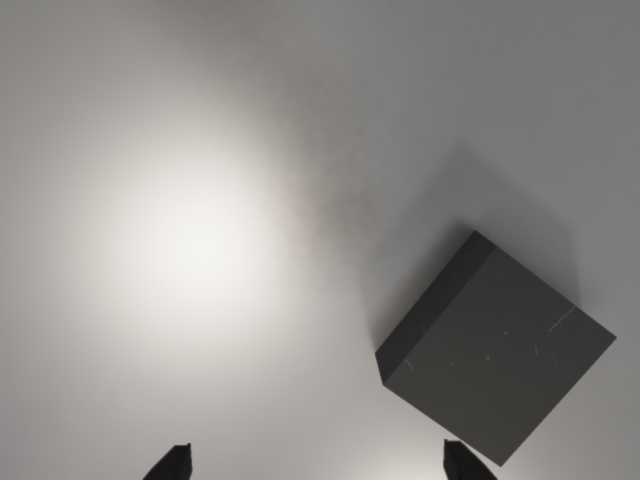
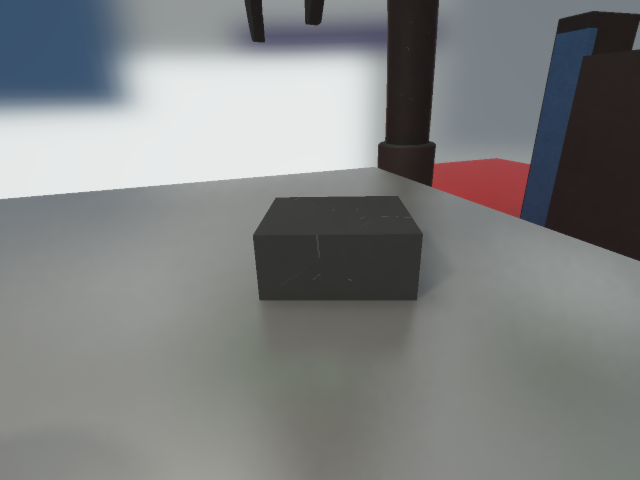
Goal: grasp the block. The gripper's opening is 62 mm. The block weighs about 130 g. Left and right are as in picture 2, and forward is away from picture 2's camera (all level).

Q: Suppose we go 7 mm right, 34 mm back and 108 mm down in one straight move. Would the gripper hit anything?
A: Yes
